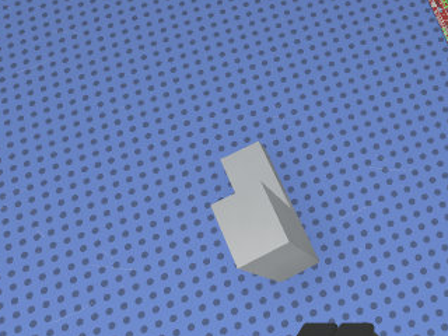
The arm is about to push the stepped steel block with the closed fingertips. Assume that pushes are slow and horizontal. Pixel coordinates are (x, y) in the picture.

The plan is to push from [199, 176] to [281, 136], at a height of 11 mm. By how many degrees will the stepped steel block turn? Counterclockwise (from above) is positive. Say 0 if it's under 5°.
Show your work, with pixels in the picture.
In the picture, it goes mostly right.
The center of mass is at [268, 224]. Projected to the push's height, it's at [277, 231].
The push's line passes above the center of mass.
Pushing right, above the center of mass, turns it clockwise.
Answer: -42
